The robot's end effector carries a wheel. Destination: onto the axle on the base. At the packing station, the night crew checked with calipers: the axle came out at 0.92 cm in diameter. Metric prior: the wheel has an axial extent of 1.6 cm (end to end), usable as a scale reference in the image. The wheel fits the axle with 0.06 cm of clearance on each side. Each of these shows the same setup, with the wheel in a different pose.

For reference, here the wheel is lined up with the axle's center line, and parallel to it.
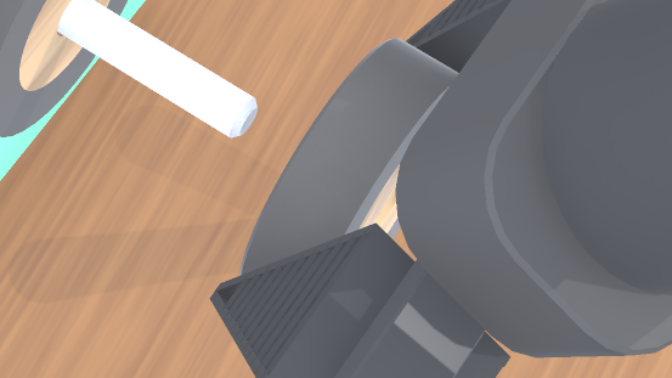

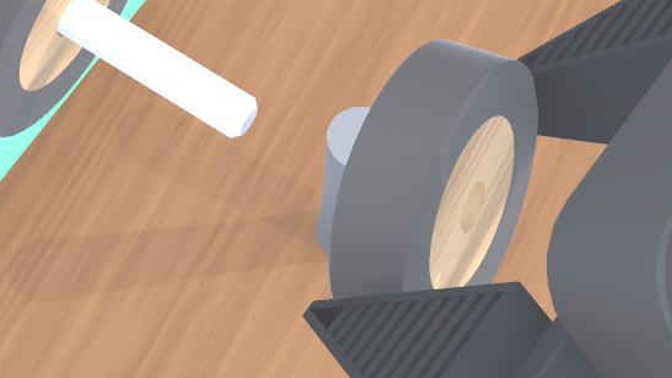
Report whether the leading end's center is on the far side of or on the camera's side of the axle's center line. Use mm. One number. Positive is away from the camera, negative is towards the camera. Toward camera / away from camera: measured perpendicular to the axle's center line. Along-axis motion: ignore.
1

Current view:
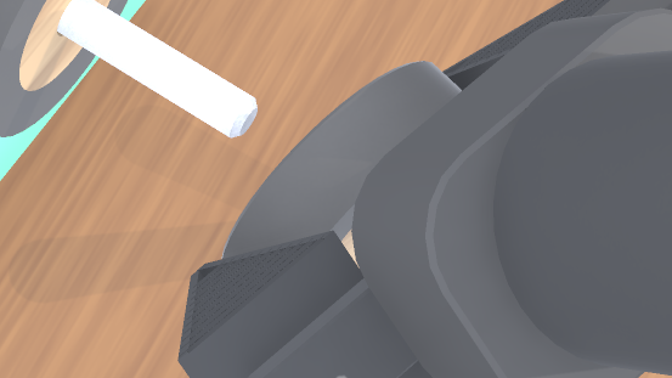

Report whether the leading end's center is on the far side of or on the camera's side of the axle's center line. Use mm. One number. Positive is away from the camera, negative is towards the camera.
1

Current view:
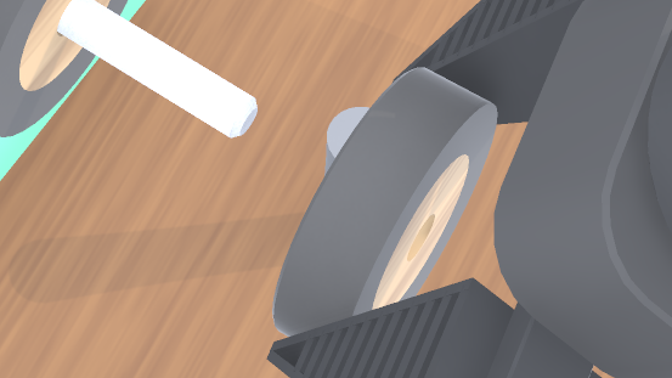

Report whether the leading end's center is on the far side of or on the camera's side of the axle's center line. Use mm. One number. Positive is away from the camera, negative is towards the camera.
-1
